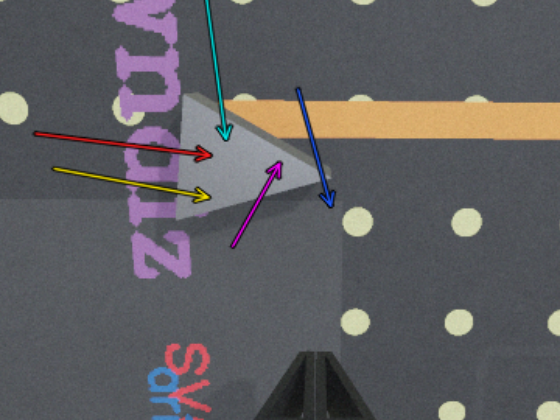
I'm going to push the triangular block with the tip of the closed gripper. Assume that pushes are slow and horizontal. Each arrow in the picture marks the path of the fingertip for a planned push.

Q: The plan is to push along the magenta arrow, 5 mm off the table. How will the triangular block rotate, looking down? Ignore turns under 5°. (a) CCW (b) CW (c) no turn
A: a
